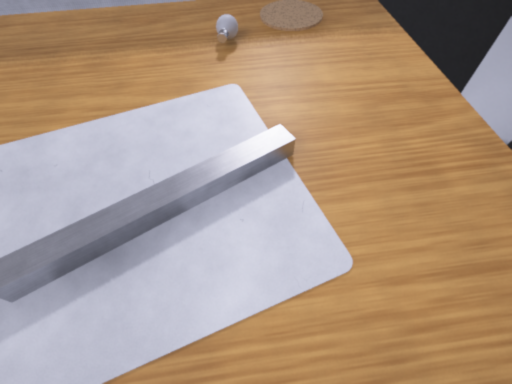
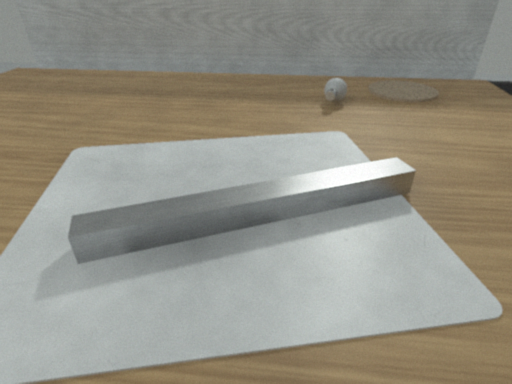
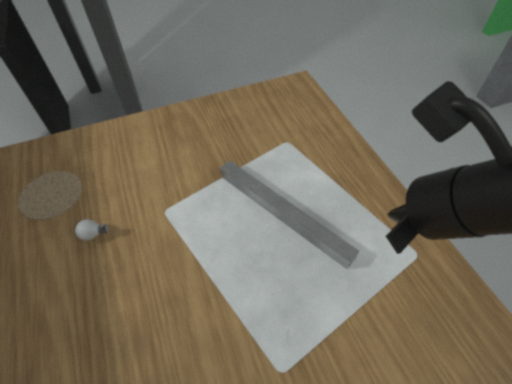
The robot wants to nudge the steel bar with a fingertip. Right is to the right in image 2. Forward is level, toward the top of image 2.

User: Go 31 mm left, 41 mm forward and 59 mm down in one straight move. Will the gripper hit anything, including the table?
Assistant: No
